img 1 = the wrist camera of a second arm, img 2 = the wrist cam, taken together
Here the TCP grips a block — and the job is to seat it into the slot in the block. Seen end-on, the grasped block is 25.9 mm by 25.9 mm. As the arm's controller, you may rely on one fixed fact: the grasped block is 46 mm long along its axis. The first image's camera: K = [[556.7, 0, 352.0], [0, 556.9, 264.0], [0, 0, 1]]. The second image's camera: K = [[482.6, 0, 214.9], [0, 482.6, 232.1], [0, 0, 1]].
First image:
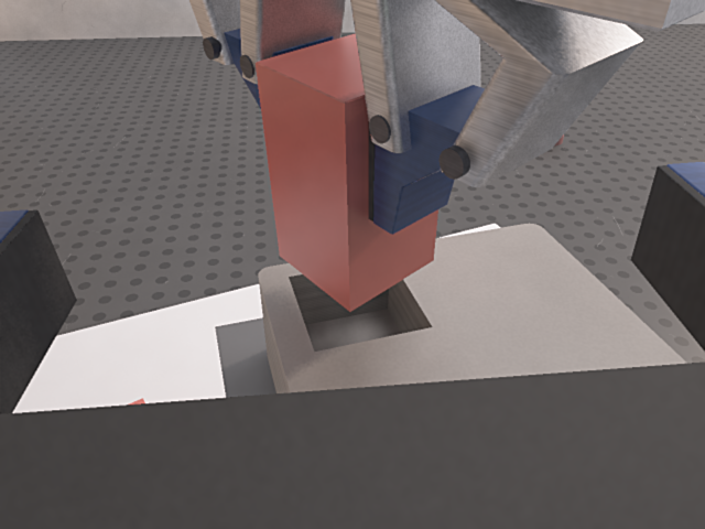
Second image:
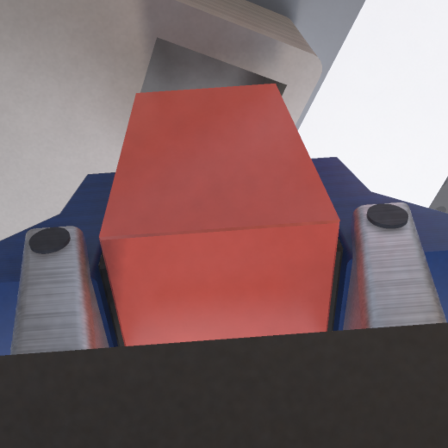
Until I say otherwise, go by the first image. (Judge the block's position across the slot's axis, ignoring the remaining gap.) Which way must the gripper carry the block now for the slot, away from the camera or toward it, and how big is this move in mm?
Toward the camera, 1.4 mm.
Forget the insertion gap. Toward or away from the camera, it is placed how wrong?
Too far away from the camera
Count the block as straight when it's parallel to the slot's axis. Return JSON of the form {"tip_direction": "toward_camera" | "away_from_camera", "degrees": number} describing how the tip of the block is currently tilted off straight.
{"tip_direction": "away_from_camera", "degrees": 3}
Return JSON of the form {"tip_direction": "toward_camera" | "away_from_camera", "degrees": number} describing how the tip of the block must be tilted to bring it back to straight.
{"tip_direction": "toward_camera", "degrees": 3}
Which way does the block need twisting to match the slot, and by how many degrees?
Clockwise, 24°
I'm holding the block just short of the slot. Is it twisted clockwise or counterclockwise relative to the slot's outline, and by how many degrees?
Counterclockwise, 24 degrees.
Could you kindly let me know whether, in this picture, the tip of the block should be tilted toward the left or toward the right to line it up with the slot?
The tip should be tilted toward the left.
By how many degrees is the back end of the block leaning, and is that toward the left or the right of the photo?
2°, toward the left.
